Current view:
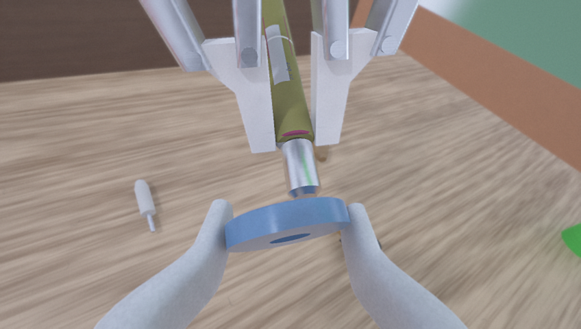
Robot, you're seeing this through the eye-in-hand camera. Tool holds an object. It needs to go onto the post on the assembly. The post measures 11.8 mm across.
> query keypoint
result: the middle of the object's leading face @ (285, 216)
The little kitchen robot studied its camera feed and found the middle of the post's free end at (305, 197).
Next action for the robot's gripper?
Swing the object's rear end 3.0° left and 2.6° to the near side, pivoting on its leading end. Move the object 7 mm right and 4 mm to the far side. Then push it straight on.

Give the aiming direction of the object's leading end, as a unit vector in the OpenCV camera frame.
[-0.20, -0.90, 0.39]

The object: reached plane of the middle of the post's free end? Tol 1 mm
no

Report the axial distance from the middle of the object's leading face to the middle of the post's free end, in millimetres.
6 mm

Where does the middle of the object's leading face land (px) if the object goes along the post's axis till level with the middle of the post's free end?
(283, 197)

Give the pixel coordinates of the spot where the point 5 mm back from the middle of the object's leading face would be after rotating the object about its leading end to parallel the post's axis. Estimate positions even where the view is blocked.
(288, 233)
